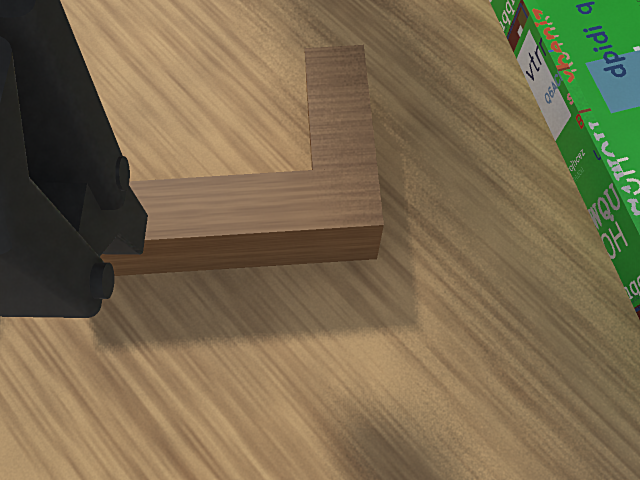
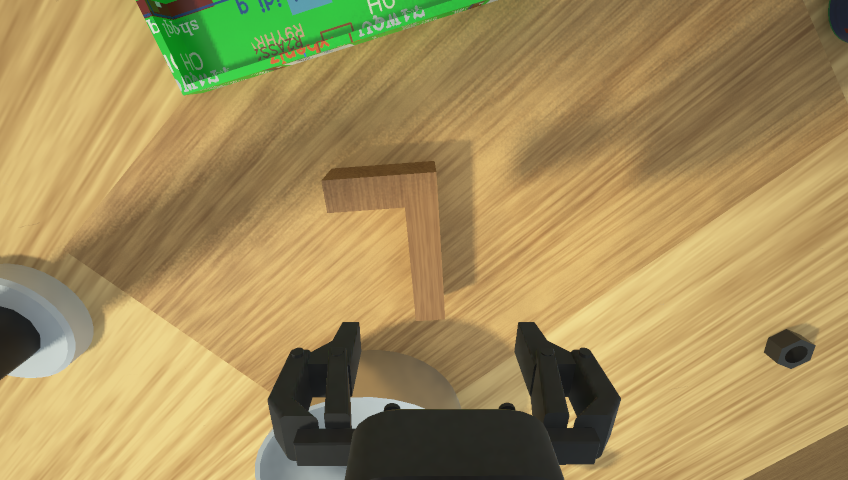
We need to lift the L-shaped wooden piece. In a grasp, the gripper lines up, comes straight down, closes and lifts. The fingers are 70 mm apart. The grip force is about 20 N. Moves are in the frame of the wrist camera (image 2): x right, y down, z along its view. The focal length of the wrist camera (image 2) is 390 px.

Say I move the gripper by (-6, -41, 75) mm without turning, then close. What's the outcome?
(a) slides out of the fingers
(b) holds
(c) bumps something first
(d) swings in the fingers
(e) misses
b

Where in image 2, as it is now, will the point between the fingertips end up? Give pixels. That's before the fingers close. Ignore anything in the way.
(424, 244)

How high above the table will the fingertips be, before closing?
25 mm

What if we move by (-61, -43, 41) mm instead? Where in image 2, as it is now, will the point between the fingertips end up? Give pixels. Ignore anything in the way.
(326, 241)

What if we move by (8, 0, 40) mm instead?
(451, 319)

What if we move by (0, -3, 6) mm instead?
(438, 328)

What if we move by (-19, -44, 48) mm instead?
(402, 239)
